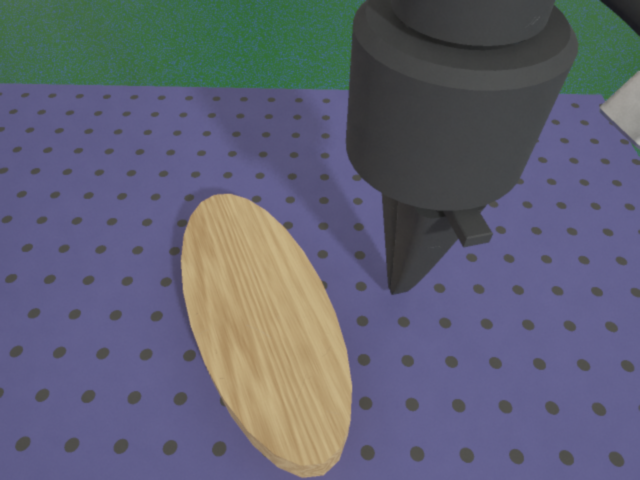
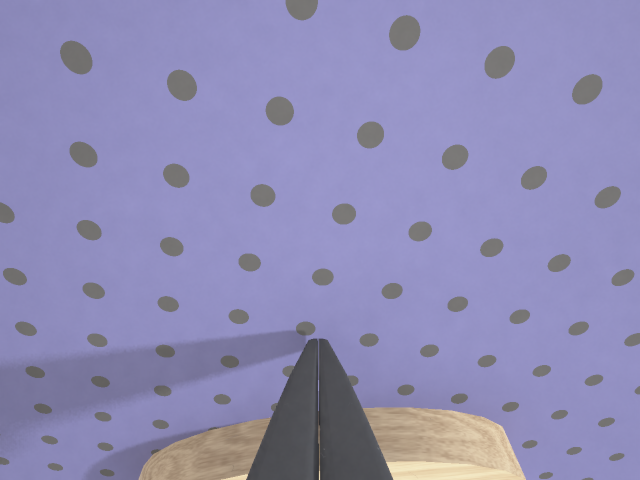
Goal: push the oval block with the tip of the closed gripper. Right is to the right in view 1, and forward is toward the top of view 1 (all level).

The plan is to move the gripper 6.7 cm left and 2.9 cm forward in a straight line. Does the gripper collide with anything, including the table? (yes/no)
yes
